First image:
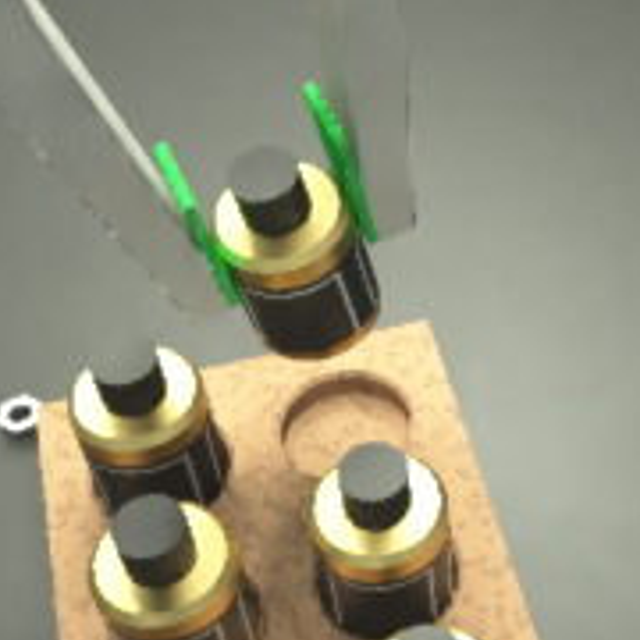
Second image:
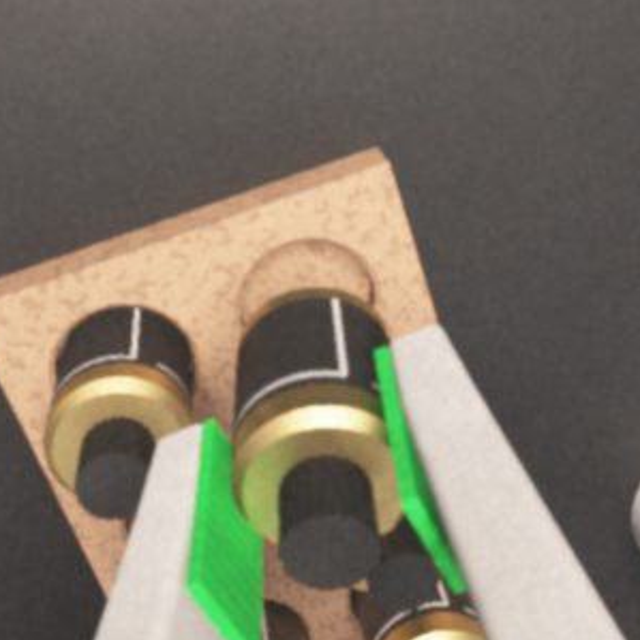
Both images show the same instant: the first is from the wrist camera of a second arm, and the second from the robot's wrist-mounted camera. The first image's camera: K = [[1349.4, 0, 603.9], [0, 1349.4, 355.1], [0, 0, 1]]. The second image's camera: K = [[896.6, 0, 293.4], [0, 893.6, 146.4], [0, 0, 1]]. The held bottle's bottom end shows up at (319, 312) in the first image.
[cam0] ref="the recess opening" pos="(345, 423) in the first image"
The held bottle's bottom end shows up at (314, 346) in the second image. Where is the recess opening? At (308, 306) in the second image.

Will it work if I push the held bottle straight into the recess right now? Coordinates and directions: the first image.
No. Swing the held bottle's rear end 7 degrees right and 5 degrees away from the camera, pivoting on its leading end. Shift the held bottle 0.19 cm right and 0.88 cm toward the camera. Then slide it straight in.
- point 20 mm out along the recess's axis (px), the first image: (337, 373)
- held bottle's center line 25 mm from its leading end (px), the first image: (293, 247)
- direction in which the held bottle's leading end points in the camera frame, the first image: [0.05, 0.54, 0.84]
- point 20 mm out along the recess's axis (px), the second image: (322, 349)
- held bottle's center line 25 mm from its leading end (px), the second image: (321, 434)
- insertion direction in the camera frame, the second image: [-0.13, -0.28, 0.95]
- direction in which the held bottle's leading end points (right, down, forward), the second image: [-0.02, -0.40, 0.92]
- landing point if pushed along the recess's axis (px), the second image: (292, 276)
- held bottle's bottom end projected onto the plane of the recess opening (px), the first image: (334, 398)
